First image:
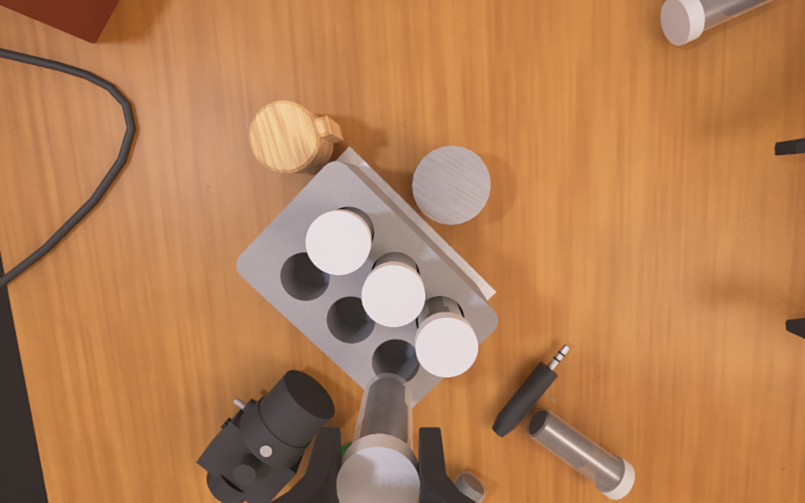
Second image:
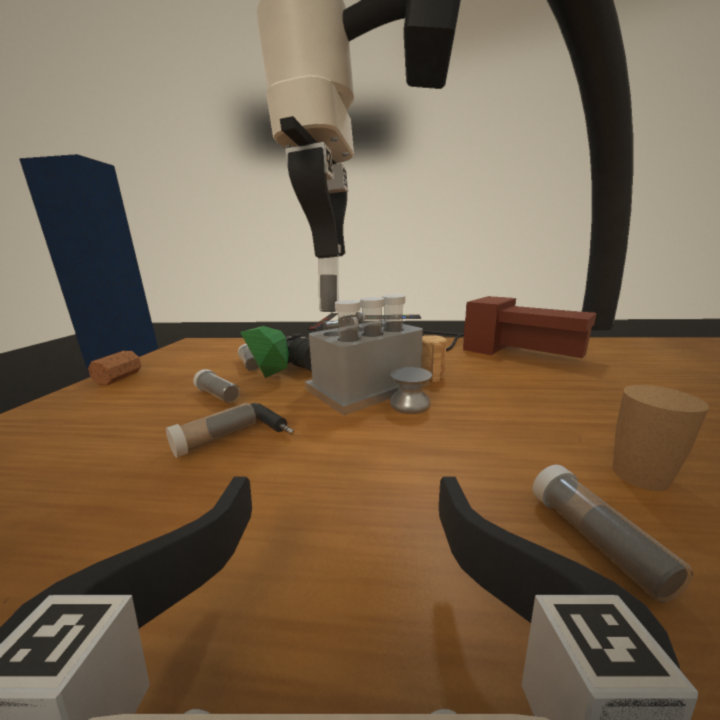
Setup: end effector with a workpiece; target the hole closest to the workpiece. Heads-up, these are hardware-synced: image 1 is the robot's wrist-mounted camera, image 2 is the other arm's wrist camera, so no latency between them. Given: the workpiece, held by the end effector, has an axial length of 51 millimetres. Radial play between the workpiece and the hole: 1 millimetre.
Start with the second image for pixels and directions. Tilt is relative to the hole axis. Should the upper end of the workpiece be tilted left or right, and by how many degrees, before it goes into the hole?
Left, 2.7 degrees
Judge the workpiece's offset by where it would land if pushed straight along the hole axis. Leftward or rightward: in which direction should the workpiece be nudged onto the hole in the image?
Rightward
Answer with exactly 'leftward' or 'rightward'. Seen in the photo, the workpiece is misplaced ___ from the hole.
leftward
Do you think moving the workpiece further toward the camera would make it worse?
No
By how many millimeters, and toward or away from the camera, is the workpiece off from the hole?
3 mm away from the camera.
